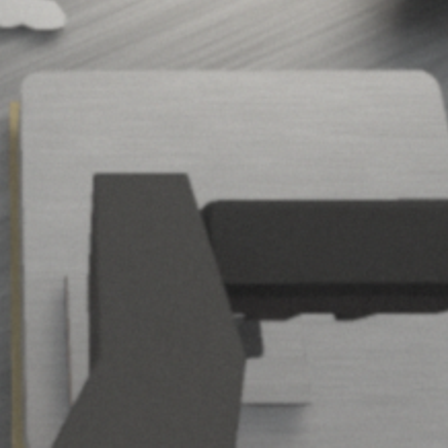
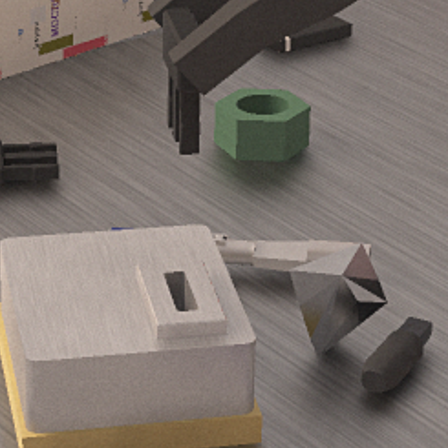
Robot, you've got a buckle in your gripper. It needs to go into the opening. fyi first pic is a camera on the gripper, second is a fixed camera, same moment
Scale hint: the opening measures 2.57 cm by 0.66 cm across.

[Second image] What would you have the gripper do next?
It's lined up and straight, so push it straight in.
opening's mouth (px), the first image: (186, 338)
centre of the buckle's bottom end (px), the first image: (260, 298)
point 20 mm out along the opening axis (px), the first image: (210, 324)
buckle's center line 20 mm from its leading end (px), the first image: (308, 272)
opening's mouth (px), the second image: (180, 291)
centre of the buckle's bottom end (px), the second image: (183, 139)
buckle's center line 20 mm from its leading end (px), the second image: (184, 75)
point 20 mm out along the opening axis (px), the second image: (181, 230)
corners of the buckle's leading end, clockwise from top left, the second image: (167, 125), (185, 124), (199, 153), (180, 155)
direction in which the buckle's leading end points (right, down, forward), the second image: [-0.04, 0.93, 0.36]
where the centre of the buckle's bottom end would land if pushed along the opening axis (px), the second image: (180, 291)
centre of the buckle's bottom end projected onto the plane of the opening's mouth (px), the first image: (186, 338)
